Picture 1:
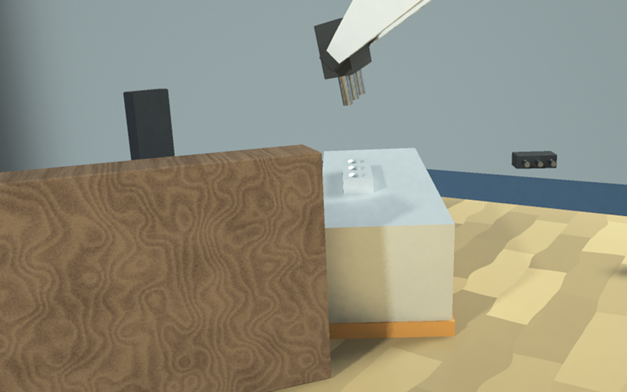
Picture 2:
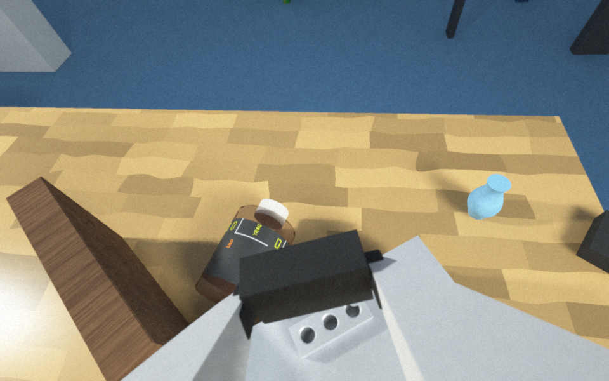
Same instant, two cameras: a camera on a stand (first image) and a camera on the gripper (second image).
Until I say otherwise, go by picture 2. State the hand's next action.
Swing the gripped part's tail end 4° to the right and 9° toward the bottom of the picture, pivoting on its leading end. Twist it 16° anticlockwise, as seen from its tail end. Then push it straight in.
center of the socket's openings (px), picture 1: [356, 168]
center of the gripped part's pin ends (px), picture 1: [355, 99]
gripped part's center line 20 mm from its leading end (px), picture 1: [346, 56]
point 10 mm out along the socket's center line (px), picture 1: [356, 147]
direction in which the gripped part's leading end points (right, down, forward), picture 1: [0.21, 0.93, 0.30]
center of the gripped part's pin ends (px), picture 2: [322, 307]
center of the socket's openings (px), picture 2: [330, 322]
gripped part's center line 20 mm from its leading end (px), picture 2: [311, 285]
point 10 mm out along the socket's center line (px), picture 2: [328, 318]
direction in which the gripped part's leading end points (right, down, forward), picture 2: [0.22, 0.63, 0.74]
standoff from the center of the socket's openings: 33.4 mm
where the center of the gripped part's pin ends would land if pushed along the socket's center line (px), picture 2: [330, 321]
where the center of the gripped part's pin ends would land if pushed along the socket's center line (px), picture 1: [356, 167]
